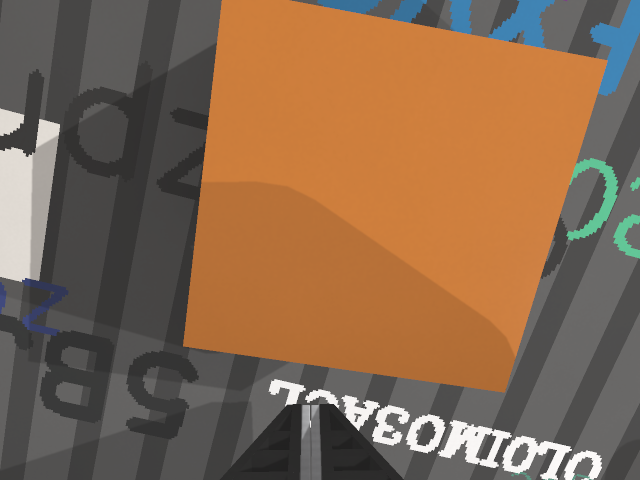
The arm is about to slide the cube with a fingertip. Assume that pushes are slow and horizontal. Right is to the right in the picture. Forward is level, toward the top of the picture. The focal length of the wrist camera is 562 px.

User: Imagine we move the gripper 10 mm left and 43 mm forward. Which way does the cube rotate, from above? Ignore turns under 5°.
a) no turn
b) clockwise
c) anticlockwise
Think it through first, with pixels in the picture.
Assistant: The push goes from (310, 428) to (263, 257).
In the picture, it goes mostly up.
The center of mass is at (363, 178). Projected to the push's height, it's at (361, 174).
The push's line passes left of the center of mass.
Pushing up, left of the center of mass, turns it clockwise.
Answer: b
